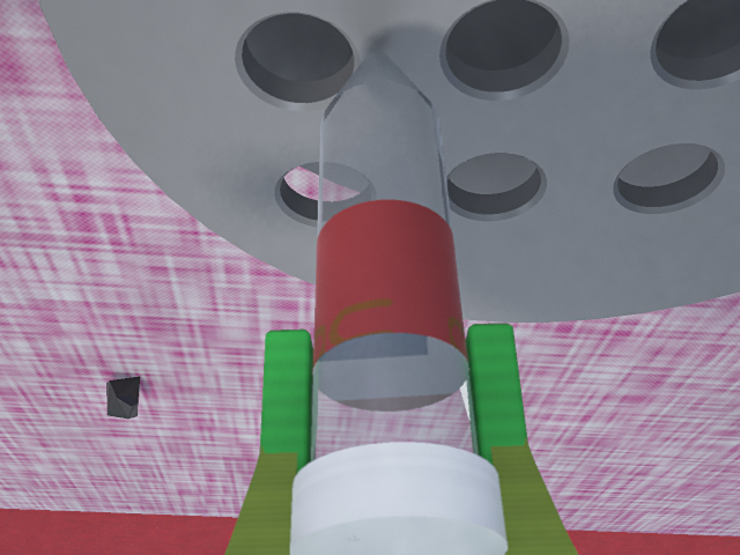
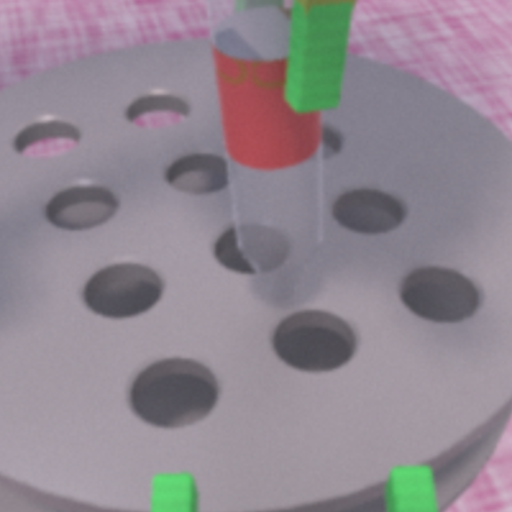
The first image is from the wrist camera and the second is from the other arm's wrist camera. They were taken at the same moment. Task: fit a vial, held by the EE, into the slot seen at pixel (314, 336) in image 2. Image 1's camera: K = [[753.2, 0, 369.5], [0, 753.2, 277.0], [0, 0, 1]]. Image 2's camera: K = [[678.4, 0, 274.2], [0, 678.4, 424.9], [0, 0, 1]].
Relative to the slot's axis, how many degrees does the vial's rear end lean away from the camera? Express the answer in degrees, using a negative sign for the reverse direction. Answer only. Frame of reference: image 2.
0

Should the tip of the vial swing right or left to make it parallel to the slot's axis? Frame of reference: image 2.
left

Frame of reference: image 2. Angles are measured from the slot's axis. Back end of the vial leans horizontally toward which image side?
Left

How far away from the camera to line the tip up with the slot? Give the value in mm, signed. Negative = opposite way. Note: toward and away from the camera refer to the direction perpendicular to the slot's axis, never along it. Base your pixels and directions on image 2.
-11.0

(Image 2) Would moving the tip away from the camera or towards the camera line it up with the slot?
towards
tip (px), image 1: [377, 63]
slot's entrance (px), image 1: [297, 65]
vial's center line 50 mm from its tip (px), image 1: [388, 319]
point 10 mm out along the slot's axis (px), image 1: [293, 107]
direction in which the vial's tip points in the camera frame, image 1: [-0.02, -0.79, 0.61]
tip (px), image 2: [283, 292]
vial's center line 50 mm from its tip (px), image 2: [268, 79]
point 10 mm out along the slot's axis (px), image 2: [317, 305]
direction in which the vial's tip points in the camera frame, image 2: [0.06, 0.57, 0.82]
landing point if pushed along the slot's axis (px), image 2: [282, 300]
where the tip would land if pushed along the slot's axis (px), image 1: [377, 53]

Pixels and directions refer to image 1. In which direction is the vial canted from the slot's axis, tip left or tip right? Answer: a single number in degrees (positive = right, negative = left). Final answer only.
-2

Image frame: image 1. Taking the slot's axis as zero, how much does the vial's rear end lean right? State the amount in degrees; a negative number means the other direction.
+2
